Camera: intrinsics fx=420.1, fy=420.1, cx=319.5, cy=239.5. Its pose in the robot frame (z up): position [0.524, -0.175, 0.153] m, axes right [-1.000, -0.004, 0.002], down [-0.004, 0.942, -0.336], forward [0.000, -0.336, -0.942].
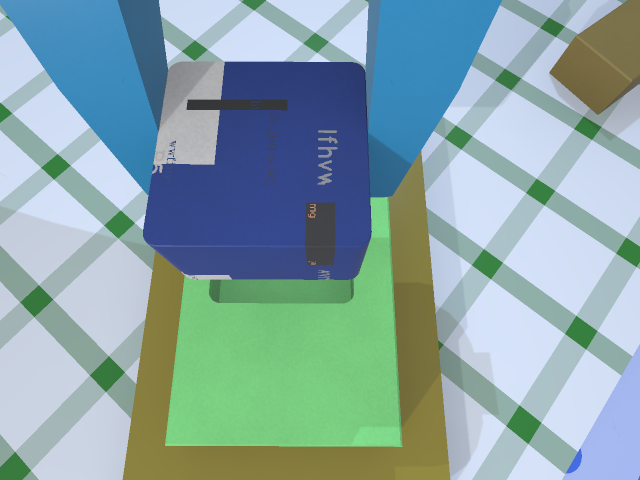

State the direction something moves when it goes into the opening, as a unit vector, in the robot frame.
[0.00, 0.00, -1.00]

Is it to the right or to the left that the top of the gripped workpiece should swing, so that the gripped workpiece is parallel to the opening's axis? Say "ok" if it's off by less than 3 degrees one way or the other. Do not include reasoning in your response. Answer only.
ok

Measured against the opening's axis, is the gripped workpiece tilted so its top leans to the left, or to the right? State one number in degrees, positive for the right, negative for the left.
0

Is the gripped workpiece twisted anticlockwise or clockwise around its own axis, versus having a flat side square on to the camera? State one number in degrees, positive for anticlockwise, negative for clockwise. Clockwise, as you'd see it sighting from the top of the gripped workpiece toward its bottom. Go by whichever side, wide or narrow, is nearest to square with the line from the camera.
-14

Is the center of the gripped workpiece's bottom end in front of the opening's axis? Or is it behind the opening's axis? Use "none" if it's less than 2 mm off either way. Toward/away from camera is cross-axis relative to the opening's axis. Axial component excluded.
none

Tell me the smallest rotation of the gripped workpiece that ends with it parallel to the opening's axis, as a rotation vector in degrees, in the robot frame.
[0, 0, 0]

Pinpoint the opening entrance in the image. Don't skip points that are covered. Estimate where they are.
[283, 234]

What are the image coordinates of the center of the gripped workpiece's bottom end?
[274, 198]

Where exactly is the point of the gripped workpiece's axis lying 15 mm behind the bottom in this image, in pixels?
[268, 170]

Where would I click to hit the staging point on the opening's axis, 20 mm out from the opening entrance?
[277, 210]

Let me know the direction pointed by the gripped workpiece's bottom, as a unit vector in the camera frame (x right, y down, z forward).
[0.00, 0.34, 0.94]

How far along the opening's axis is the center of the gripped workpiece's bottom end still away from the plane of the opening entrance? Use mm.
28 mm

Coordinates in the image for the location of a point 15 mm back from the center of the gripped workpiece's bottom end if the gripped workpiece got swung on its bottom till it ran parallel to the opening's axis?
[268, 170]

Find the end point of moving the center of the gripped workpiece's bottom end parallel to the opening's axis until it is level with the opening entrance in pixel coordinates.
[283, 235]
